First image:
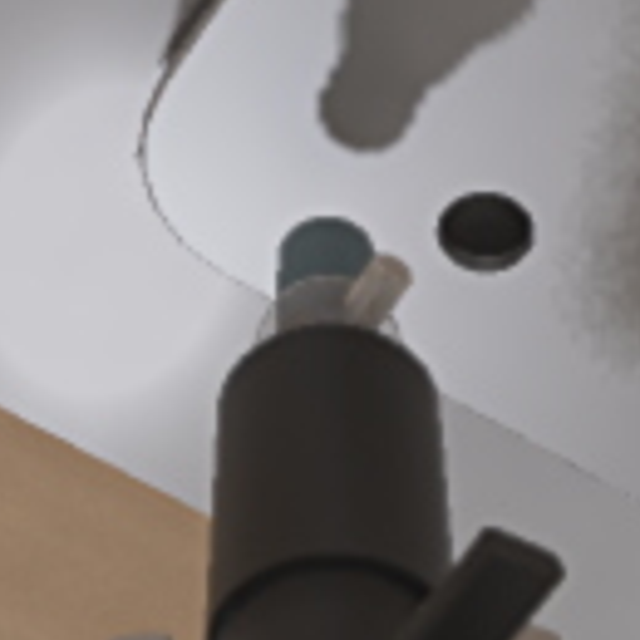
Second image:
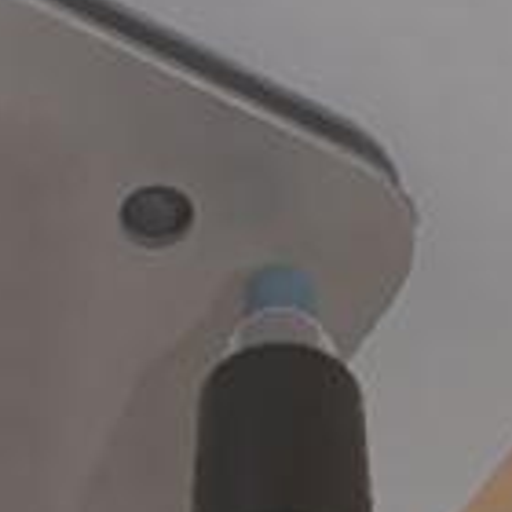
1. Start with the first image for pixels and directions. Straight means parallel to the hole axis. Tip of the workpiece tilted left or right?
Left
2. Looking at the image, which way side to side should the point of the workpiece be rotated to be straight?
Right
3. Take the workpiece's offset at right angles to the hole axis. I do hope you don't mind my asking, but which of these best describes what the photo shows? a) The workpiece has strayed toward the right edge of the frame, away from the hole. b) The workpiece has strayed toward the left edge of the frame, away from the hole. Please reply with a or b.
b
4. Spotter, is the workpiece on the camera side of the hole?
Yes
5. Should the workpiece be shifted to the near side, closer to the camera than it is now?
No
